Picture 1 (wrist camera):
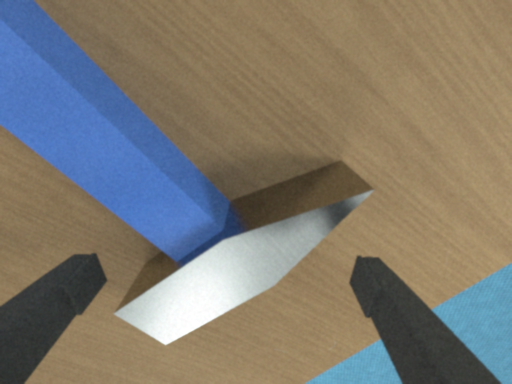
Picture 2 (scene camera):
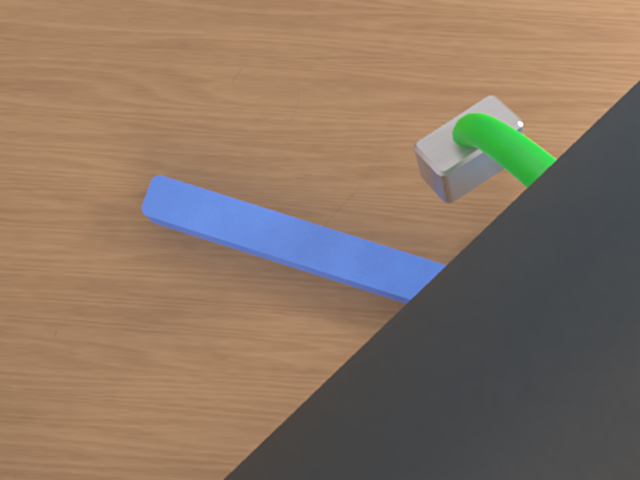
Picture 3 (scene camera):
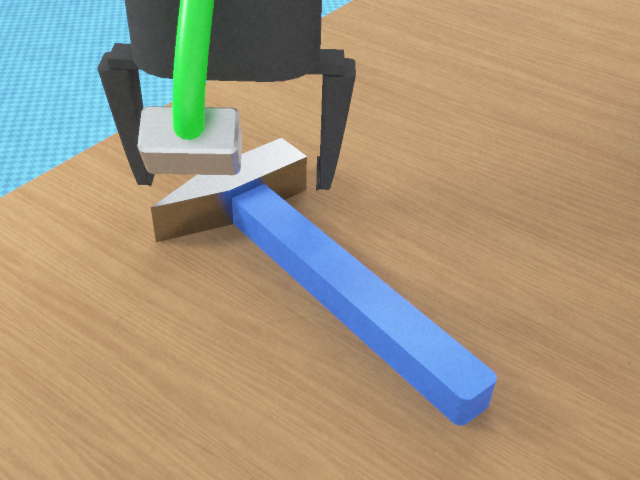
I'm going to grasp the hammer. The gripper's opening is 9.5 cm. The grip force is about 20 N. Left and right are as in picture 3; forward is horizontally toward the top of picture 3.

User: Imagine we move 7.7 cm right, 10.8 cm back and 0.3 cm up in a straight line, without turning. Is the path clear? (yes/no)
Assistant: no
